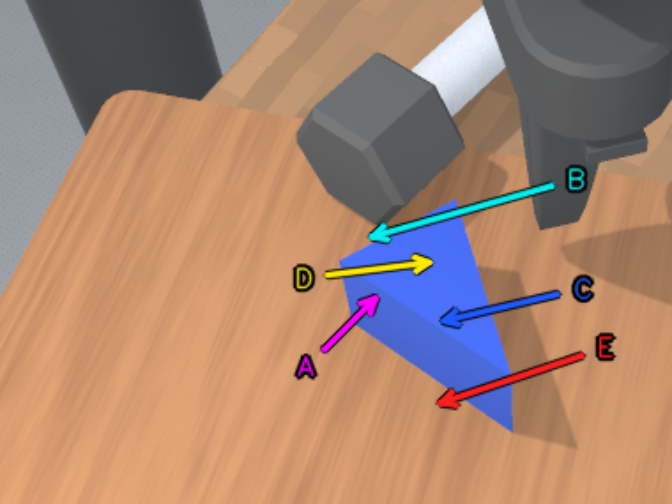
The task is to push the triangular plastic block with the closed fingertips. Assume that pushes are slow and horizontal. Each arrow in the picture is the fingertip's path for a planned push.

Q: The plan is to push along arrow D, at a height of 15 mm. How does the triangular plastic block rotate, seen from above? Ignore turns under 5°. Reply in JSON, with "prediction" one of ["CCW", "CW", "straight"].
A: {"prediction": "CW"}
